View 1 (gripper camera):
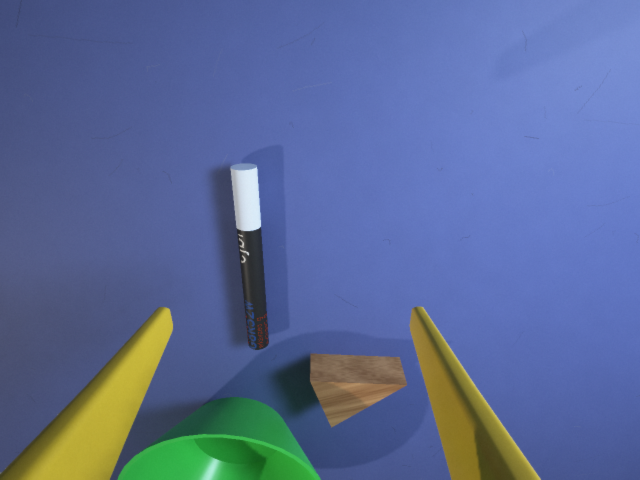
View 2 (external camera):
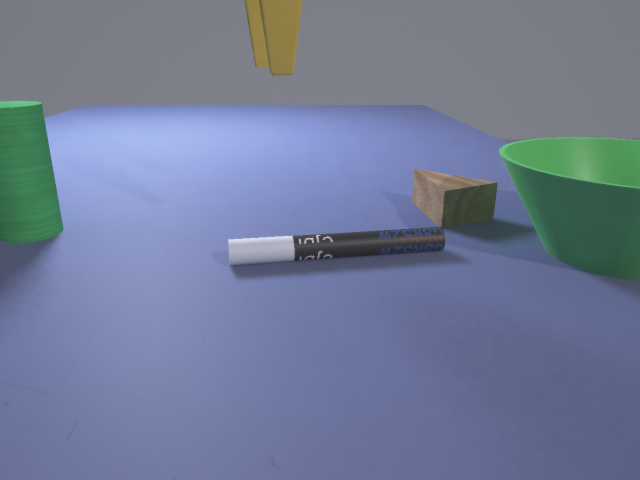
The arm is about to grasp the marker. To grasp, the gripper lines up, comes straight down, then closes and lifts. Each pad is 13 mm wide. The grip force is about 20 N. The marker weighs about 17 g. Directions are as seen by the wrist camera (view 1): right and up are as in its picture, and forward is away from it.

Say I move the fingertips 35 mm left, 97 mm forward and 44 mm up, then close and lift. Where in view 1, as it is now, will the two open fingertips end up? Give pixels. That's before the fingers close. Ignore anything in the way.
[176, 220] and [322, 220]

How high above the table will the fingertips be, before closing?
7 mm

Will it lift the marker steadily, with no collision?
Yes

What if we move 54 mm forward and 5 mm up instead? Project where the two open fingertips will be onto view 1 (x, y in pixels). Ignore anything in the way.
[210, 289] and [387, 288]

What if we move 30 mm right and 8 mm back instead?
[242, 322] and [493, 321]

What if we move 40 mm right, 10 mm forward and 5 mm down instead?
[274, 324] and [498, 323]
